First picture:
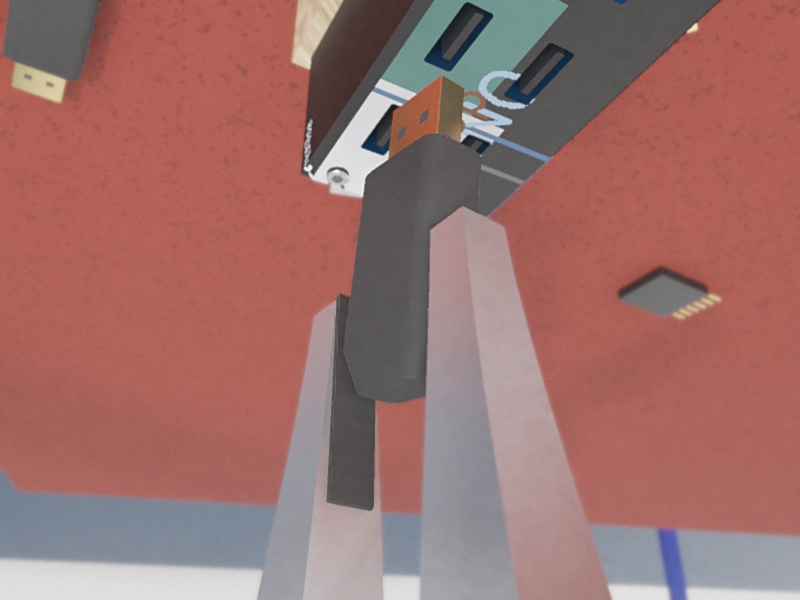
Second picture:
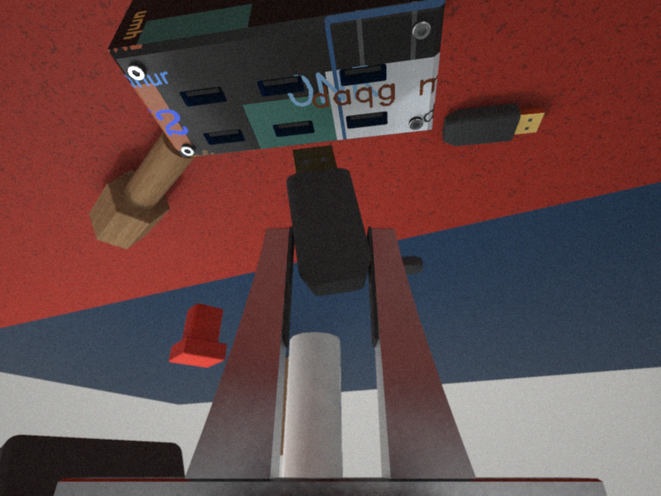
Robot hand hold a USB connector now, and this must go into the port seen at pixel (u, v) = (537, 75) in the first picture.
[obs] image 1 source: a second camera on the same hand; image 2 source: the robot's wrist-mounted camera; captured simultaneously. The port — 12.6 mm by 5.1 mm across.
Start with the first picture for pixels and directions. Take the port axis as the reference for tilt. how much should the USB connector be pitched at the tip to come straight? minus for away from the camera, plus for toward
-7°

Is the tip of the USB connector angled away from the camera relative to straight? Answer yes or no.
no

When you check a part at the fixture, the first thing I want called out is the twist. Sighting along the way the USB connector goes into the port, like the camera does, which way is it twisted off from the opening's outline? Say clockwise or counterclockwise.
clockwise

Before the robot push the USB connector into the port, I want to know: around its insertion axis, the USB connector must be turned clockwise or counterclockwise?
Counterclockwise

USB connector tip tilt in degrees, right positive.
6

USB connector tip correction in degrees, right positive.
-6

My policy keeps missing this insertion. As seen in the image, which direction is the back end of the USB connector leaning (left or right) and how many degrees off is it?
Left, 6 degrees

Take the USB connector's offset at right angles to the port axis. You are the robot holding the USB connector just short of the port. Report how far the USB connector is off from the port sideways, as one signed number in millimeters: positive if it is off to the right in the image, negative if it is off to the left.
-17.3 mm

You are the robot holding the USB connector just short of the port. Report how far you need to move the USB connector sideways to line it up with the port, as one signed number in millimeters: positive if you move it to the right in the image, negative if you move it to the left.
+17.3 mm

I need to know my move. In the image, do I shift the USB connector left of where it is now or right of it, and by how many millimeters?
Right of it, 17.3 mm

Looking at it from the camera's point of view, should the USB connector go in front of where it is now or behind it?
behind

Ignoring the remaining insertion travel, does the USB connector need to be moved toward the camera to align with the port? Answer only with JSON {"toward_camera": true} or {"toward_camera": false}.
{"toward_camera": false}
